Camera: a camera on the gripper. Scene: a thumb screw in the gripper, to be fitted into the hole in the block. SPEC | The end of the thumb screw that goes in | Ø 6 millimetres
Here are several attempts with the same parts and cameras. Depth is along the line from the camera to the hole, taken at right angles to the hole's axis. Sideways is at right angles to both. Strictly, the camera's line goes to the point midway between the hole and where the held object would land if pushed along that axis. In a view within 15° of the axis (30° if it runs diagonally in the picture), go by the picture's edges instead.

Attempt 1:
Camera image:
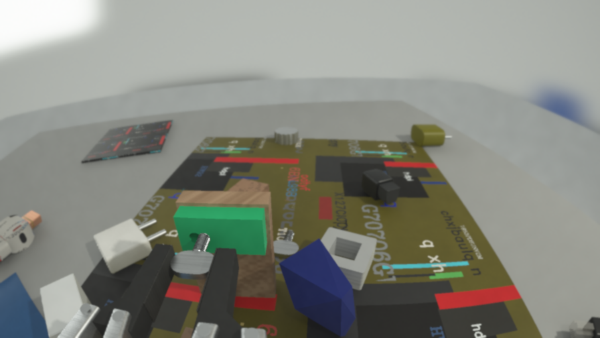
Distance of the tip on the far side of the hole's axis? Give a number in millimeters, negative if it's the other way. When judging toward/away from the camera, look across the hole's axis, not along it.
-3.0

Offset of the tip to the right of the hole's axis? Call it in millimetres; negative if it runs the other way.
+3.9

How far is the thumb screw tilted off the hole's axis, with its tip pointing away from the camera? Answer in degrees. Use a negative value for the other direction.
0

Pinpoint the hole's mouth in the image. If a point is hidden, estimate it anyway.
(195, 238)

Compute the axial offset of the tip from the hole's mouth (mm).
0.2 mm

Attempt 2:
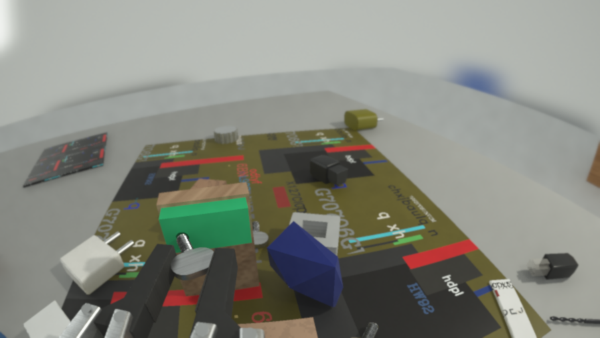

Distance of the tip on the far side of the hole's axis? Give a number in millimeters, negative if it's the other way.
+0.2

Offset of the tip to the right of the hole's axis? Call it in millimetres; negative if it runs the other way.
-0.1

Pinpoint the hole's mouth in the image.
(182, 237)

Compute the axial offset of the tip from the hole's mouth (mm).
1.0 mm

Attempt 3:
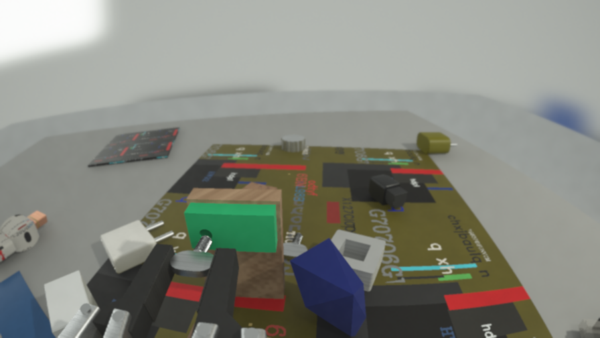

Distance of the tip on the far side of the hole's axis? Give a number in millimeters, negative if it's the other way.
+1.8

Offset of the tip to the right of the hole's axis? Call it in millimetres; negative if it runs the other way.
+1.4

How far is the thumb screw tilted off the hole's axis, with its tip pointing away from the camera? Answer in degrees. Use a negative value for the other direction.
+3

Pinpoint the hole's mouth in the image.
(205, 234)

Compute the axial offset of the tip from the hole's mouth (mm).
1.5 mm

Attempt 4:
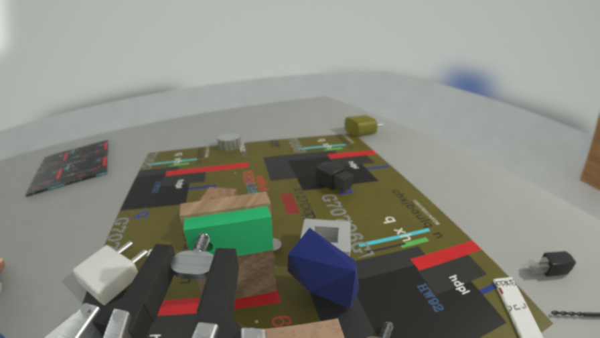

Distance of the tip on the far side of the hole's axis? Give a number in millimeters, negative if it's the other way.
-6.6

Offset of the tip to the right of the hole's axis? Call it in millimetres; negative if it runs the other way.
-0.7

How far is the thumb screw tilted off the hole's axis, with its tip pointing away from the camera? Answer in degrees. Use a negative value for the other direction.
-2

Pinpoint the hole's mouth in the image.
(206, 247)

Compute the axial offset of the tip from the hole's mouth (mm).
1.0 mm

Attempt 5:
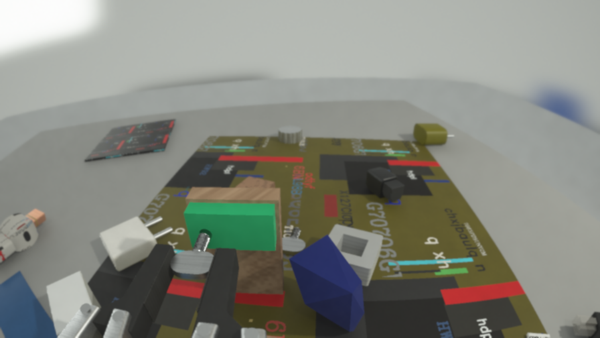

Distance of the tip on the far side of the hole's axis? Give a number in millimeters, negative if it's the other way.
0.0

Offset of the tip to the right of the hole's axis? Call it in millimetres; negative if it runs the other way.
0.0

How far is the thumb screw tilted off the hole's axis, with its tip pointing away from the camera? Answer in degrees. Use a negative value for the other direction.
0

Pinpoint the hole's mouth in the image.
(205, 234)

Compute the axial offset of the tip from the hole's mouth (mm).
2.5 mm

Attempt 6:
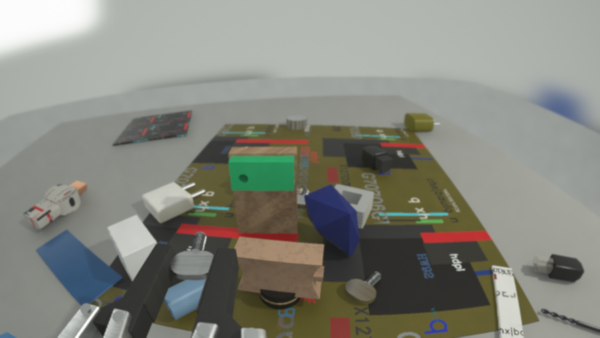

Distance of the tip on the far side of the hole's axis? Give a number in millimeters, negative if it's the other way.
-0.7

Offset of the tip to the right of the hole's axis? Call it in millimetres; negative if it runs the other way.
-10.7

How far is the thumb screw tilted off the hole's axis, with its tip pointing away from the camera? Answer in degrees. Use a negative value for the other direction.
-1

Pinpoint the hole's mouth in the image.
(243, 178)

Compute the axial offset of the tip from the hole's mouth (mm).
67.1 mm

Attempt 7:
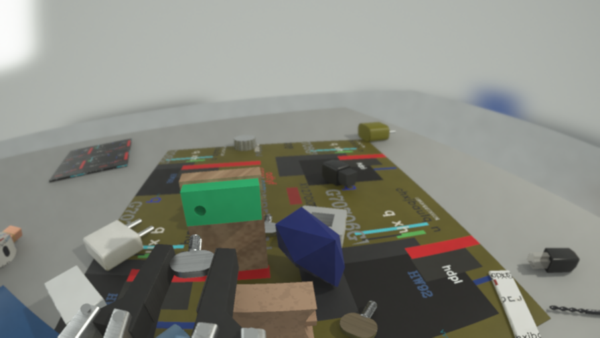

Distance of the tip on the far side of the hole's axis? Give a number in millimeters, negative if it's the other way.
+2.7

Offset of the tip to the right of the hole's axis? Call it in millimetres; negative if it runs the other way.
-0.1

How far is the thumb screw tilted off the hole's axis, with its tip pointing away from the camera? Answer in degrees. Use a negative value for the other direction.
+1

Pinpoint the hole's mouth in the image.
(199, 210)

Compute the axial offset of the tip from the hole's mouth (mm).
22.9 mm

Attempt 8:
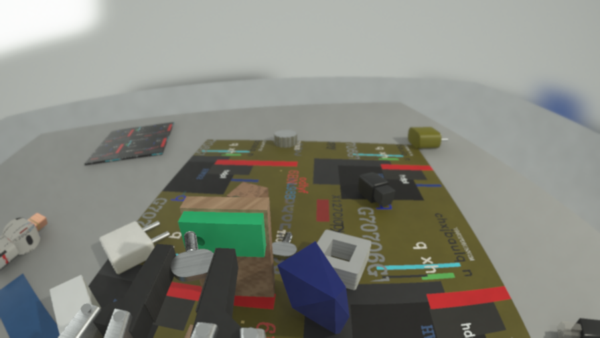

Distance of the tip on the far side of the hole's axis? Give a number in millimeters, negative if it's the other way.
-8.3

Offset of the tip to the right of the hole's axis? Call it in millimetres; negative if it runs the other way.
-5.1

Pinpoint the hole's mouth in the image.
(198, 241)

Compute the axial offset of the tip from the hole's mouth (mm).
7.5 mm
